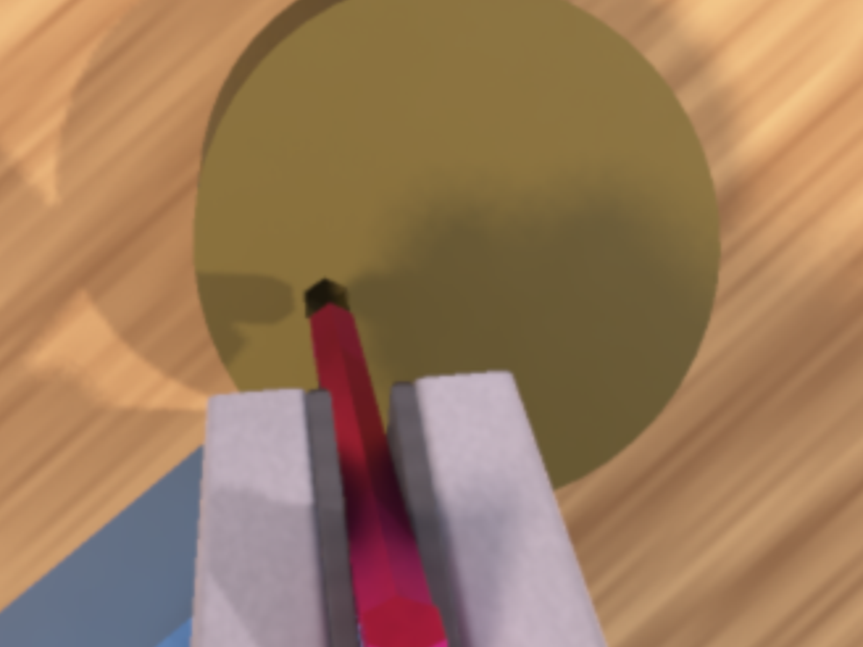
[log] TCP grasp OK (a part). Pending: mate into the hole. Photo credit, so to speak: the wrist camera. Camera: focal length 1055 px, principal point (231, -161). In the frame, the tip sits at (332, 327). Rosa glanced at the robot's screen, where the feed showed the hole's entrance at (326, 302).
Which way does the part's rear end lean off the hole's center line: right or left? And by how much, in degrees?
0°
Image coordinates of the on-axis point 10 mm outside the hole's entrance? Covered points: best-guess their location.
(335, 341)
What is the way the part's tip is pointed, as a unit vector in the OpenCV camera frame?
[0.00, 0.03, 1.00]
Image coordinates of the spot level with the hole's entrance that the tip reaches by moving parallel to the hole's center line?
(326, 303)
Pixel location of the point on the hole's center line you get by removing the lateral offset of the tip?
(332, 327)
